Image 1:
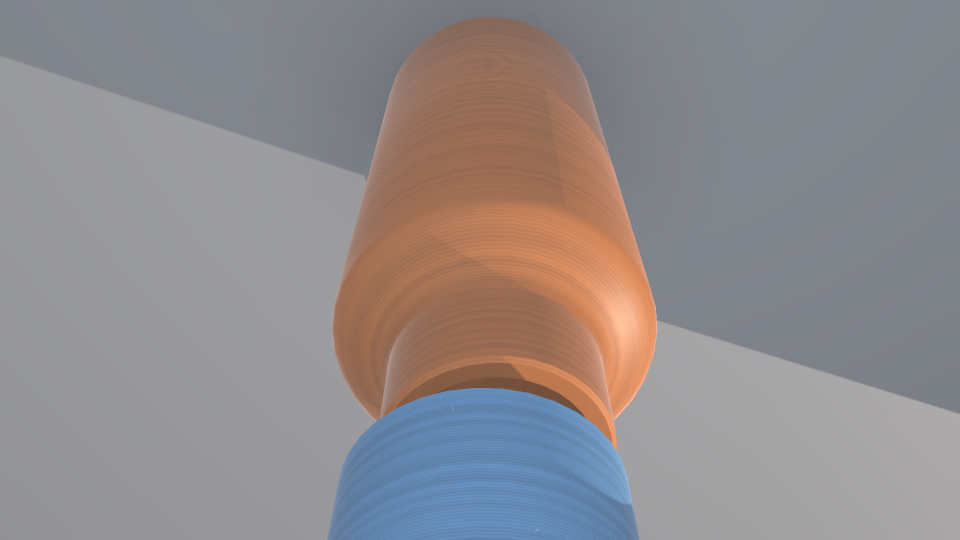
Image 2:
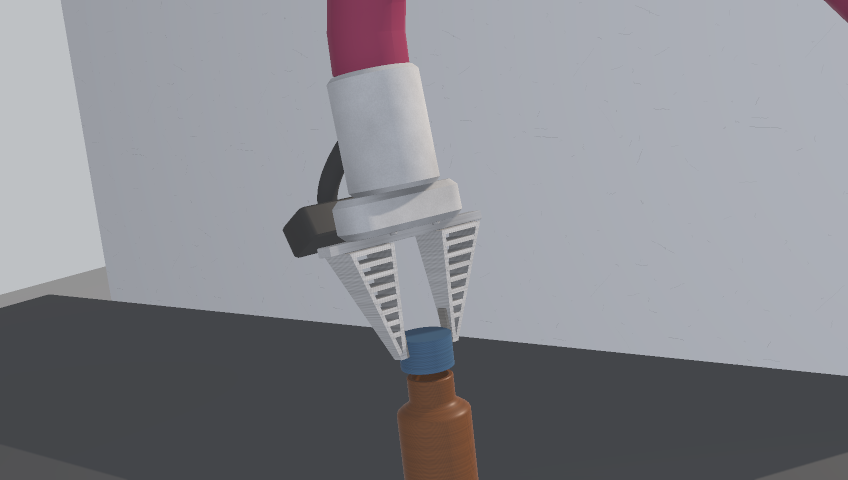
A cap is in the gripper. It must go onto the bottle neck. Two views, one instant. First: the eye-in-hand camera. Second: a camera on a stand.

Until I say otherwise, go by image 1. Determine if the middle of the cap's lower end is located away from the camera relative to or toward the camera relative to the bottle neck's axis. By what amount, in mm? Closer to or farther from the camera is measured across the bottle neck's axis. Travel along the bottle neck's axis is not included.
Away, 1 mm
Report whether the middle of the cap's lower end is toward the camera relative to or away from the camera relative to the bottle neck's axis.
Away
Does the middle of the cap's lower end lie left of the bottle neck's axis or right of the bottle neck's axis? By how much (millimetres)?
Left, 2 mm
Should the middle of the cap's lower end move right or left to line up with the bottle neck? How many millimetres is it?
Right, 2 mm
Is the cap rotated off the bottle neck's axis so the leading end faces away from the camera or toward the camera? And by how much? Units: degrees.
0°
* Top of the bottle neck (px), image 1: [496, 455]
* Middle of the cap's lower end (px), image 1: [483, 499]
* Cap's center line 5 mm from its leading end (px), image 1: [483, 532]
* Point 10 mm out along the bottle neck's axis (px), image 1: [497, 516]
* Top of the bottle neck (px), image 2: [429, 374]
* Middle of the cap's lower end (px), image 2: [427, 366]
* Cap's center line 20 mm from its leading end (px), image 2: [424, 335]
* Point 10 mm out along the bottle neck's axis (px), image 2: [428, 359]
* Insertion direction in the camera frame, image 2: [0.11, 0.98, 0.18]
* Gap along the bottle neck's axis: 6 mm
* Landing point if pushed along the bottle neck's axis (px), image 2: [428, 375]
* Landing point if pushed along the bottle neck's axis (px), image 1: [483, 461]
